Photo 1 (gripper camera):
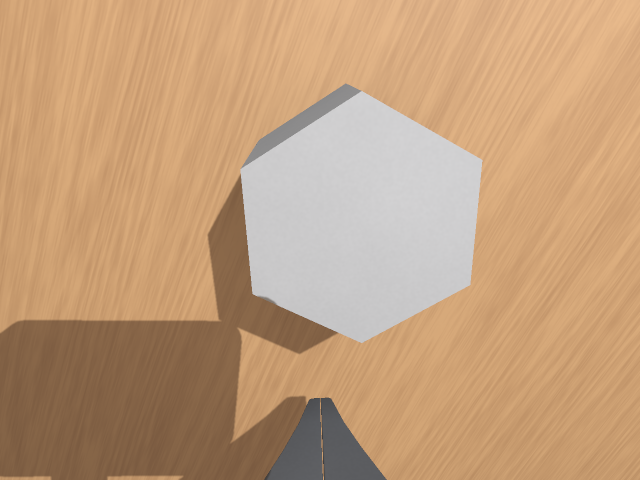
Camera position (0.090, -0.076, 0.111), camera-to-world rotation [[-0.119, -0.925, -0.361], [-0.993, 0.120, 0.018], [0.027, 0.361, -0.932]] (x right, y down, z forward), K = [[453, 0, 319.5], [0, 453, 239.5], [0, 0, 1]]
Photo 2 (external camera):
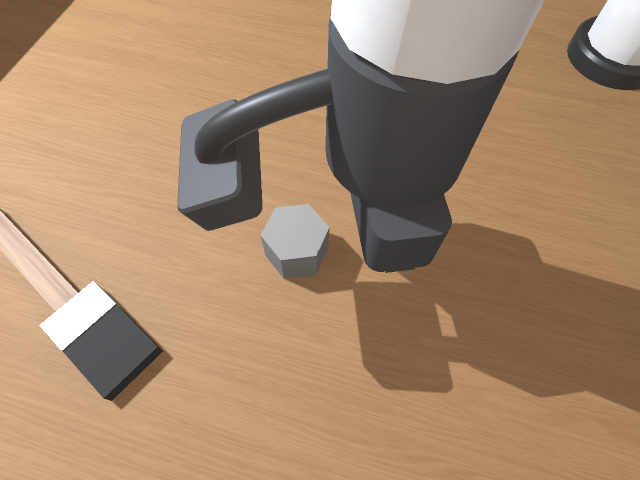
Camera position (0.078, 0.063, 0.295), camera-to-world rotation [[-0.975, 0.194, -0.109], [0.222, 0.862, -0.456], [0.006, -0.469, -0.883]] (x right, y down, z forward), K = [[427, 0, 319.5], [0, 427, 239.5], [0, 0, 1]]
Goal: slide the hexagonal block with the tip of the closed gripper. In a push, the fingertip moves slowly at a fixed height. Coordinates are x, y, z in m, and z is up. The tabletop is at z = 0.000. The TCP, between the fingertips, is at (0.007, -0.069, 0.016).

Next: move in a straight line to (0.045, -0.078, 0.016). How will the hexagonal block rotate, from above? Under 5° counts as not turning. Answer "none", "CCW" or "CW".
none

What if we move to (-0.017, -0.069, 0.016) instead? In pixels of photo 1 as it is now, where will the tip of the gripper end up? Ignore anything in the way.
(330, 470)
